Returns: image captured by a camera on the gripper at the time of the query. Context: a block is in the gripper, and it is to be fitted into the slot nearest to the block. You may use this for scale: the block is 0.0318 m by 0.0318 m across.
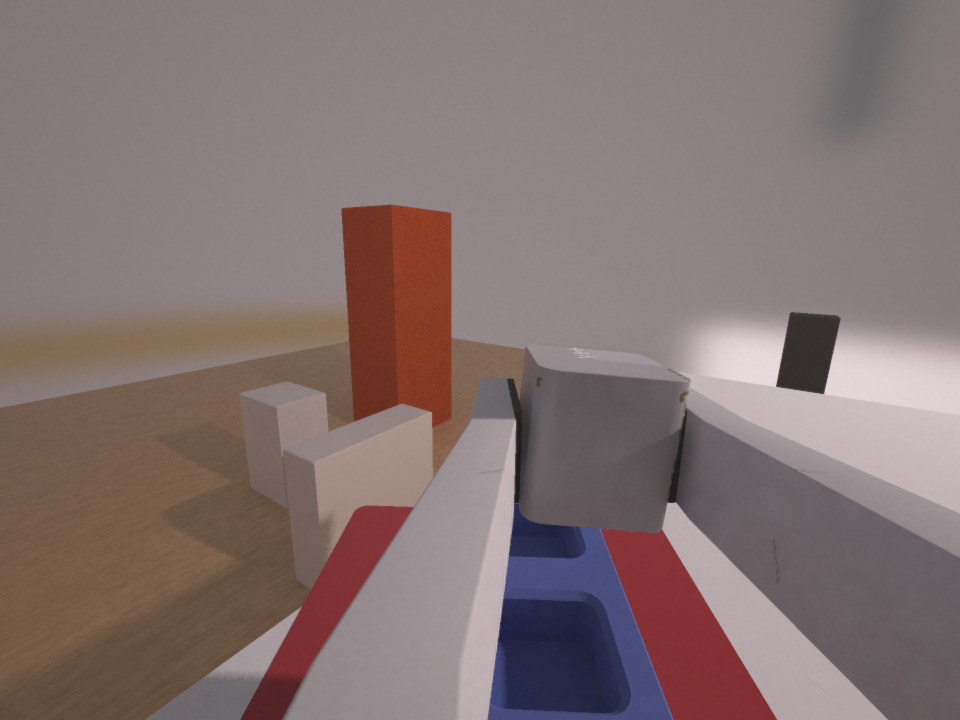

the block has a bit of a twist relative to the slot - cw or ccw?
ccw
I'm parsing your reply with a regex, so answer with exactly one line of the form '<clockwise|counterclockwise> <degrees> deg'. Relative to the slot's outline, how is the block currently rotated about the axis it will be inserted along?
counterclockwise 2 deg
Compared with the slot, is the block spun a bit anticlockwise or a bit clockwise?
anticlockwise
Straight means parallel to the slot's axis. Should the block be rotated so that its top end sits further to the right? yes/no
no
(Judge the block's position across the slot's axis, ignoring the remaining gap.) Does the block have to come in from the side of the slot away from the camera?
Yes
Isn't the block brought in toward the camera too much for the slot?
No
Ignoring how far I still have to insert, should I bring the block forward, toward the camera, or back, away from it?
I should bring it forward.
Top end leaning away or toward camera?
away
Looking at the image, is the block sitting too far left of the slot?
No
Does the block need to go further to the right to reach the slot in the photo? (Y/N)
N
